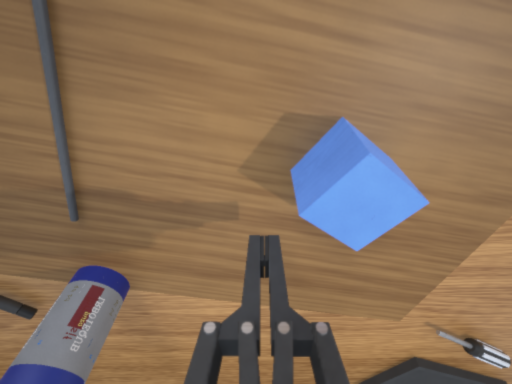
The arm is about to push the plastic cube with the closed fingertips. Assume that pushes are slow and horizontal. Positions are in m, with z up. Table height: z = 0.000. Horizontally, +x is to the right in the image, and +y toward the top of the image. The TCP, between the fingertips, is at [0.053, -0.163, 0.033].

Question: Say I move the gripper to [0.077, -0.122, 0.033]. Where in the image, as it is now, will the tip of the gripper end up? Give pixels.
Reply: [313, 189]

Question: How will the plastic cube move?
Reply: It slides, and turns clockwise by about 35° (seen from above).
